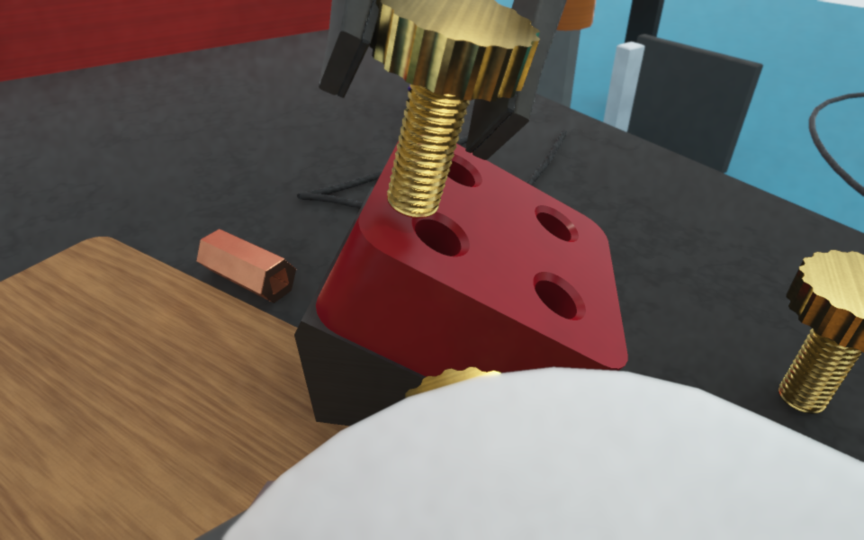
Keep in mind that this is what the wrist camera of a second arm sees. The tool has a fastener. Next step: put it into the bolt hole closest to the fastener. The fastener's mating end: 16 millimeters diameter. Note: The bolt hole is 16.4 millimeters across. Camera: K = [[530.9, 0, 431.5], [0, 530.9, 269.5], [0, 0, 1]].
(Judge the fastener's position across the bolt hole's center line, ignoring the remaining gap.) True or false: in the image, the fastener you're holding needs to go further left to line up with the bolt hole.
False
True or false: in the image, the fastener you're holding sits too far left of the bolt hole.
True
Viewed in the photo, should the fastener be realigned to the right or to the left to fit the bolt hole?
Right
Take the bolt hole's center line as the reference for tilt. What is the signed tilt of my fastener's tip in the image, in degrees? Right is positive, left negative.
12.8°
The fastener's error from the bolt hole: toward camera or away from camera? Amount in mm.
Toward camera, 4.3 mm.
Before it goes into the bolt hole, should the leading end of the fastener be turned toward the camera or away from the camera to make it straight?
toward
